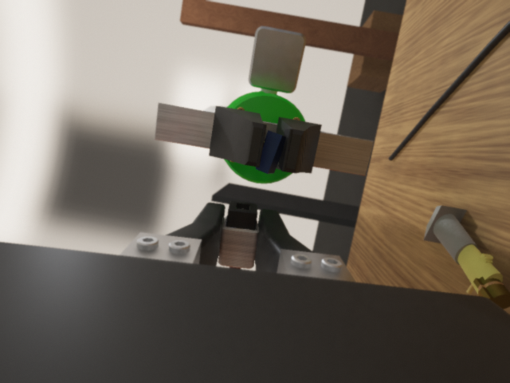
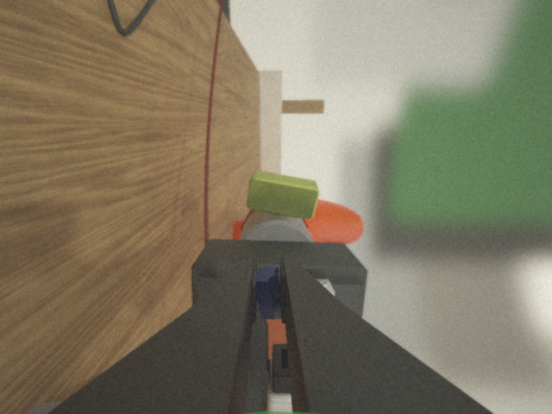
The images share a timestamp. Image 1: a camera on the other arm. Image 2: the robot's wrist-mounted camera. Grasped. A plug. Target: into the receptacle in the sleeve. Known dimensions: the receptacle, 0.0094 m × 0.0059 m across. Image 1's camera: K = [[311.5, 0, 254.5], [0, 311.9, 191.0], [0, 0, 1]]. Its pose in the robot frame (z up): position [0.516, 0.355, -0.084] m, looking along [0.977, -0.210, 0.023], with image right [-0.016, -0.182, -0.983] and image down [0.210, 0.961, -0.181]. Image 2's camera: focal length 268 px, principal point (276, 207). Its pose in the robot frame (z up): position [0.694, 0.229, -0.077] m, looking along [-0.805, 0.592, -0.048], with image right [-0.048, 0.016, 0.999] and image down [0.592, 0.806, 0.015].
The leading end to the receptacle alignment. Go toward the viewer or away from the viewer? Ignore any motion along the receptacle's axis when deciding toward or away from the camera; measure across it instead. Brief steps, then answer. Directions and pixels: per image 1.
Image 1: leading end at (264, 171), receptacle at (243, 206)
Image 2: leading end at (272, 311), receptacle at (289, 358)
Let g be the gap along the axis, d the offset away from image 1's camera, and s the offset to the right in image 1
s ≈ 6.9 mm
In image 1 it looks 15.1 mm out along the axis: 0.97 g + 0.25 d - 0.01 s = 15.1
In image 2 it looks 14.4 mm out along the axis: 0.74 g - 0.67 d - 0.05 s = 14.4
Solving: g = 16.6 mm, d = -3.7 mm
Answer: away
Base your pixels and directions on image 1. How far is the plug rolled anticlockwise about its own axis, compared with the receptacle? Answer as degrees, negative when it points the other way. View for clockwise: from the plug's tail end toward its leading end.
-22
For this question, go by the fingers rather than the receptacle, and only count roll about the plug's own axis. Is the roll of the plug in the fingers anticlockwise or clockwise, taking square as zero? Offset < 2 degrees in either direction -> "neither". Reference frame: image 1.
clockwise
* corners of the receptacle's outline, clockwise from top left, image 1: (236, 202), (249, 204), (250, 210), (236, 208)
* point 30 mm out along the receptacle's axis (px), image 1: (252, 135)
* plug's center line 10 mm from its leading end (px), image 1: (273, 148)
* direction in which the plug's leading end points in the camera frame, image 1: [-0.34, 0.92, 0.18]
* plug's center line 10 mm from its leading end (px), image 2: (267, 287)
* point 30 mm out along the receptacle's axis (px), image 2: (294, 284)
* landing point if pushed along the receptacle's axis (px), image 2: (271, 350)
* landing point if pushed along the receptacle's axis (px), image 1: (259, 210)
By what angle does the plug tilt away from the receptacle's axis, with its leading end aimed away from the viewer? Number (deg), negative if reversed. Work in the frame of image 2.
1
